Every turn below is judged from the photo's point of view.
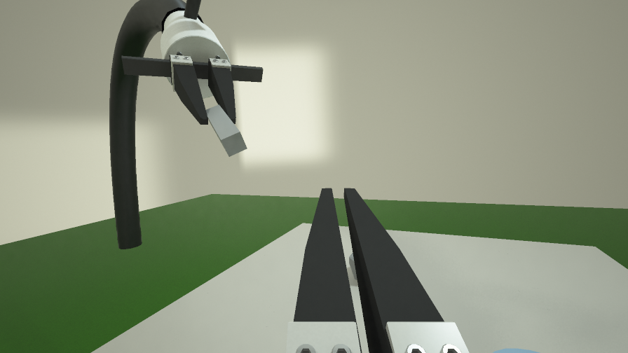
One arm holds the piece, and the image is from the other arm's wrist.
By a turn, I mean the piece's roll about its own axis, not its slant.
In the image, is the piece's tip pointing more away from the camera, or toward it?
toward

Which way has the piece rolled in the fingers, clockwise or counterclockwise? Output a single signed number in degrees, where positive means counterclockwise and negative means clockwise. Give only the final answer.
23.5

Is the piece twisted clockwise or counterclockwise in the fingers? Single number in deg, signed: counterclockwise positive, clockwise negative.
23.5
